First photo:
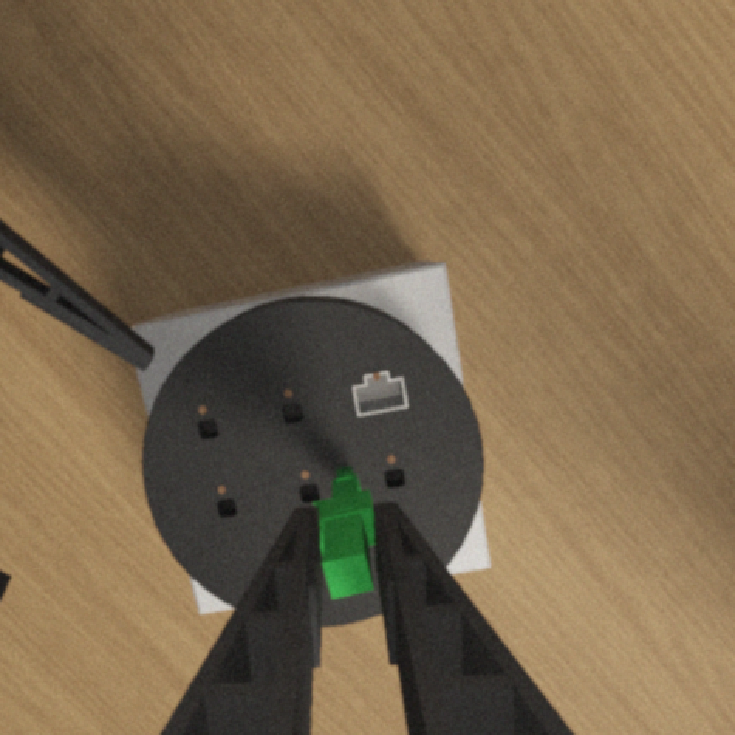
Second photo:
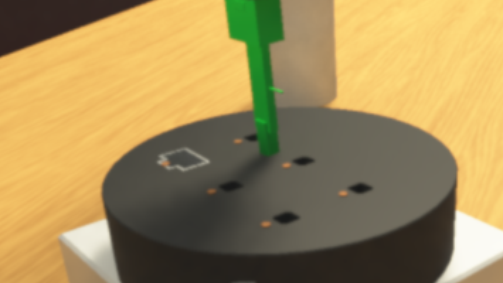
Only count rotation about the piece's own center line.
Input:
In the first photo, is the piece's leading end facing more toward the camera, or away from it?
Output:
Away
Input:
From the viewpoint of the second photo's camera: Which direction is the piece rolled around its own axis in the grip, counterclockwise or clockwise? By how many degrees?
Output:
Counterclockwise, 11°
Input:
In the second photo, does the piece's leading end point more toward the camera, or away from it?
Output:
Away
